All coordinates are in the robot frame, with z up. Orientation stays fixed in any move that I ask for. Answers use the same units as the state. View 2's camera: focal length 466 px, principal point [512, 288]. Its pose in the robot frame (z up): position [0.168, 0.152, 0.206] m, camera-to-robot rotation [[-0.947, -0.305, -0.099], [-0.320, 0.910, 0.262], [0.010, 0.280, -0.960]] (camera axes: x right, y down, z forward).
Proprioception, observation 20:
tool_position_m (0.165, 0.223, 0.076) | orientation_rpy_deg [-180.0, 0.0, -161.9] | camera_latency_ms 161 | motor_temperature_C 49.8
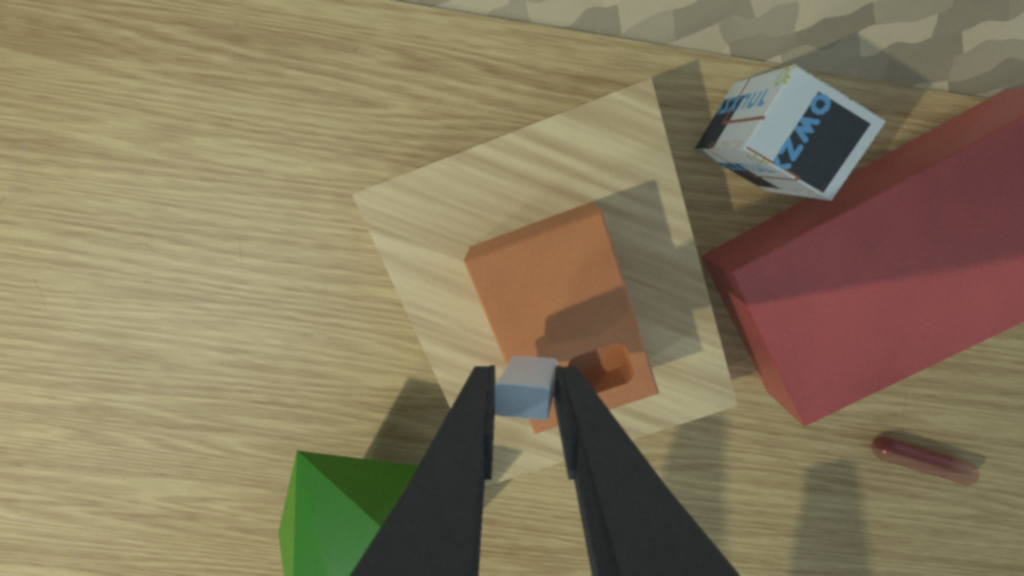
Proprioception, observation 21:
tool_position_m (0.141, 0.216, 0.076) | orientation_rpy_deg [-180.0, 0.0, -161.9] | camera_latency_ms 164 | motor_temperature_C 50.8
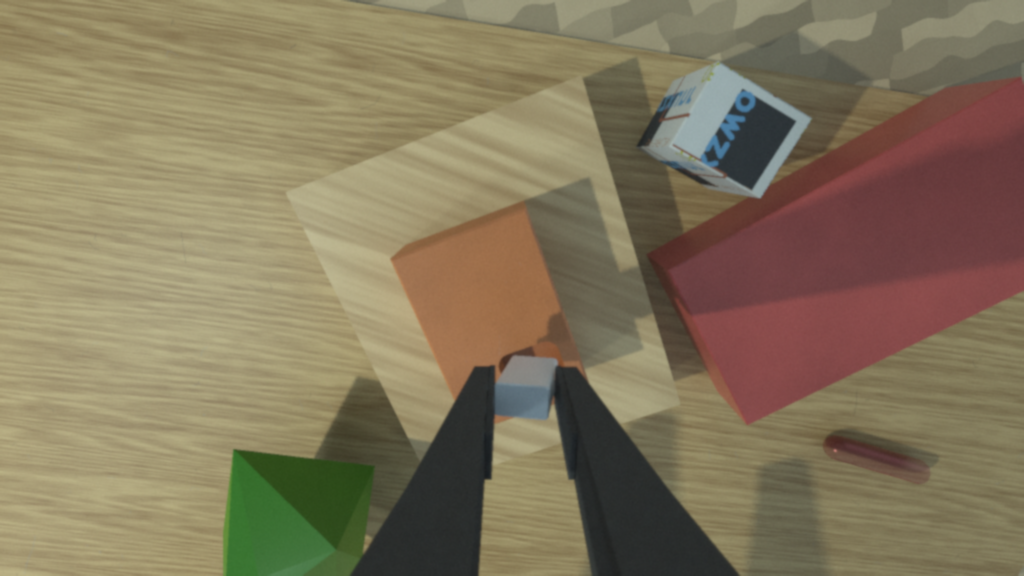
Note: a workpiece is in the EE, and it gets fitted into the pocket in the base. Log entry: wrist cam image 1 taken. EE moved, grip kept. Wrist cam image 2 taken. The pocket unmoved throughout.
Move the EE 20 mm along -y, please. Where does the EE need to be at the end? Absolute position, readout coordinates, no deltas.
(0.141, 0.196, 0.076)
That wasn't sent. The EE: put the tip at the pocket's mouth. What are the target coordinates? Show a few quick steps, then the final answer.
Now at (0.141, 0.216, 0.076)
Move by (-0.001, 0.004, -0.011)
x: 0.141 - 0.001 = 0.140
y: 0.216 + 0.004 = 0.220
z: 0.076 - 0.011 = 0.065
Answer: (0.140, 0.220, 0.065)
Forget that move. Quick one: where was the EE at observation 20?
(0.165, 0.223, 0.076)
